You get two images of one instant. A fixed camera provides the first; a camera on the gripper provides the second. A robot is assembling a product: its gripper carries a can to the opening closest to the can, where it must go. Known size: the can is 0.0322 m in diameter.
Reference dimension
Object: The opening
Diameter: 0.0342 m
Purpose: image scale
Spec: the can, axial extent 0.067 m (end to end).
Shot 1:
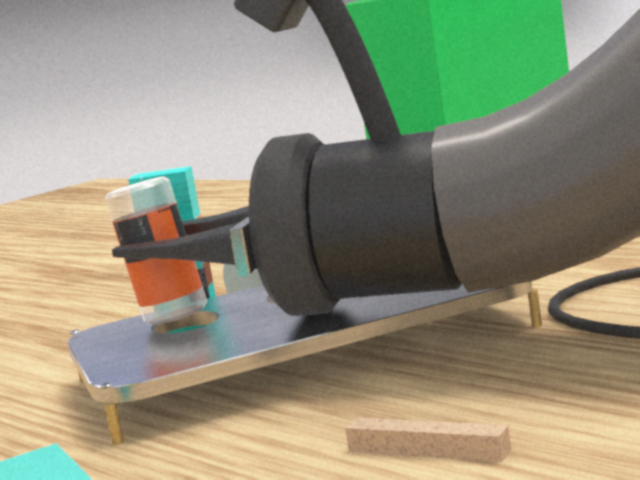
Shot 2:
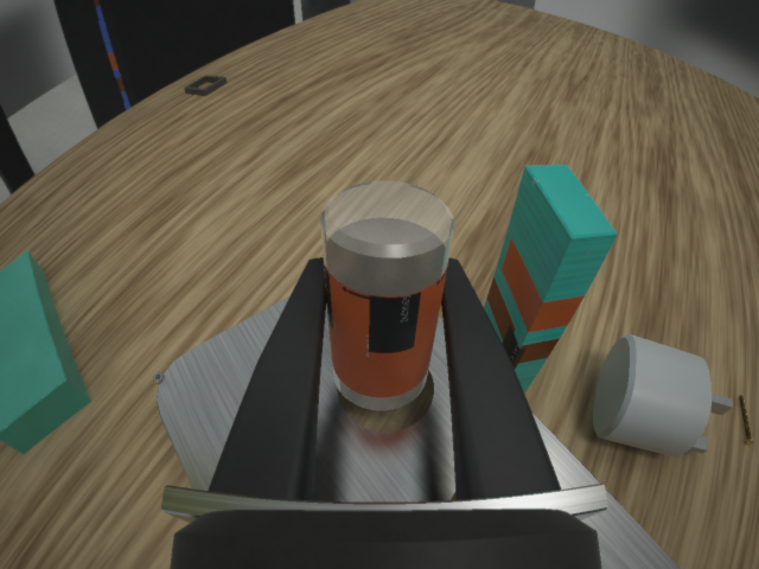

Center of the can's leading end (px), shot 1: (176, 314)
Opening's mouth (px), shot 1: (185, 321)
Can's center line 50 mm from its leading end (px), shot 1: (146, 217)
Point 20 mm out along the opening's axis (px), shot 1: (177, 283)
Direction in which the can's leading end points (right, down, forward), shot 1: [0.28, 0.95, 0.14]
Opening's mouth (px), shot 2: (385, 386)
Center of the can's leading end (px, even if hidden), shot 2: (380, 373)
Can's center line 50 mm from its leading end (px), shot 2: (385, 262)
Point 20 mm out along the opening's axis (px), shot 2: (386, 359)
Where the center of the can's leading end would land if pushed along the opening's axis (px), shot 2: (380, 379)
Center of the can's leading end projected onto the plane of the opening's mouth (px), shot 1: (178, 323)

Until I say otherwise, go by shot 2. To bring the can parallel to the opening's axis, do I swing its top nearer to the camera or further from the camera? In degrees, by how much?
Nearer, 8 degrees

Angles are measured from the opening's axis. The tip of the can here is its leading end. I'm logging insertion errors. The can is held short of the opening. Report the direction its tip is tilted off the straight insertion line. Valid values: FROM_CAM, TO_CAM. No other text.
TO_CAM

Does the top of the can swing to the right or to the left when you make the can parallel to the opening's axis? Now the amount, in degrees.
Left, 1 degree

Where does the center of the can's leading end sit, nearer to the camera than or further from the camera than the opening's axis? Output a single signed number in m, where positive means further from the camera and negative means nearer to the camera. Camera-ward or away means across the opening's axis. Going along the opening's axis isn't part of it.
0.003

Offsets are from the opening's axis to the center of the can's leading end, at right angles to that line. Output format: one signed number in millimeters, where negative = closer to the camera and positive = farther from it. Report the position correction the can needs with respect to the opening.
-3
